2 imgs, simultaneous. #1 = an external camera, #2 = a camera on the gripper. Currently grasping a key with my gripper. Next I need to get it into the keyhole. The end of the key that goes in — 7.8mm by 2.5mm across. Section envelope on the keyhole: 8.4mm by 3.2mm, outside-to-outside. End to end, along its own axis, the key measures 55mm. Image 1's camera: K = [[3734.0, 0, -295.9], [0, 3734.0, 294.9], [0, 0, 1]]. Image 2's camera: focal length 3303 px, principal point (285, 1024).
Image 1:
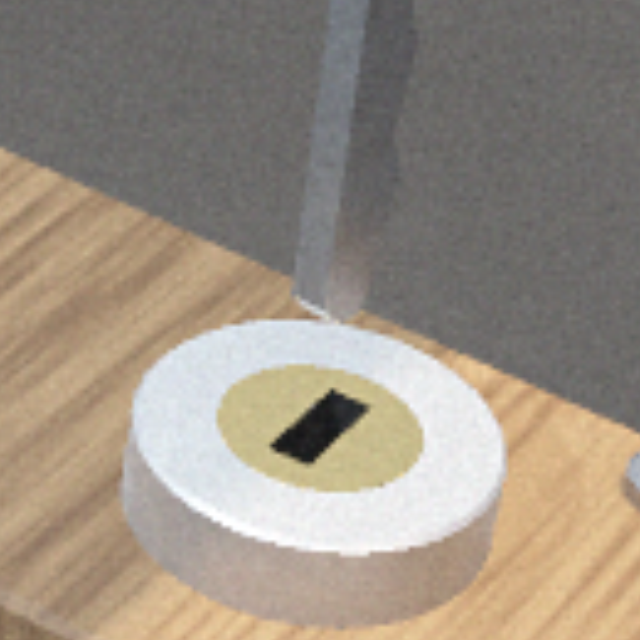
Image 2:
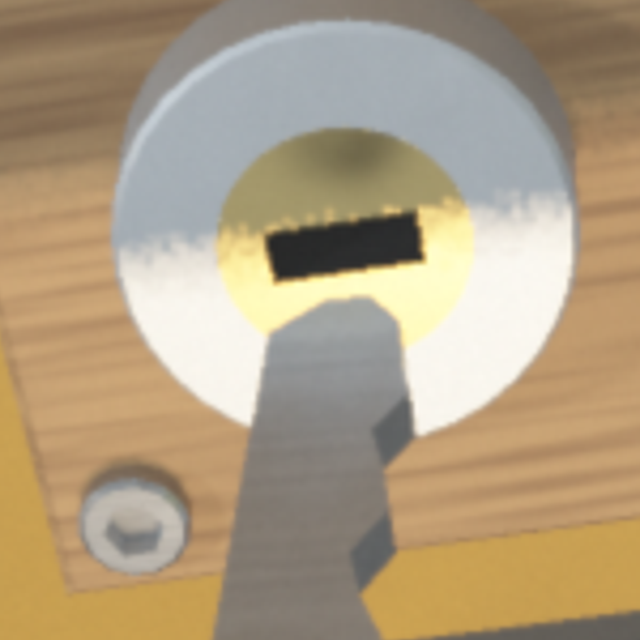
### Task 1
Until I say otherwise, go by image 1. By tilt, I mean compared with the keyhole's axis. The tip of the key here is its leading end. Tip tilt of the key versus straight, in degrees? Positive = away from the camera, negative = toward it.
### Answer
+2.7°

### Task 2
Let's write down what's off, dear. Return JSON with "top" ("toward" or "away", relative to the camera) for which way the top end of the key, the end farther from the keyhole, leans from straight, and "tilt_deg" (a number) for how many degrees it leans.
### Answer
{"top": "toward", "tilt_deg": 2.7}

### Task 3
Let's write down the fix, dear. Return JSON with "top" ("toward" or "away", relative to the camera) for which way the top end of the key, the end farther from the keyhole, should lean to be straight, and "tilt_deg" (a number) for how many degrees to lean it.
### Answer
{"top": "away", "tilt_deg": 2.7}

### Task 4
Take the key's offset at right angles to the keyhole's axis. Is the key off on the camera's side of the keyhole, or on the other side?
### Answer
the other side

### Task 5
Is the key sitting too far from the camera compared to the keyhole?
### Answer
Yes
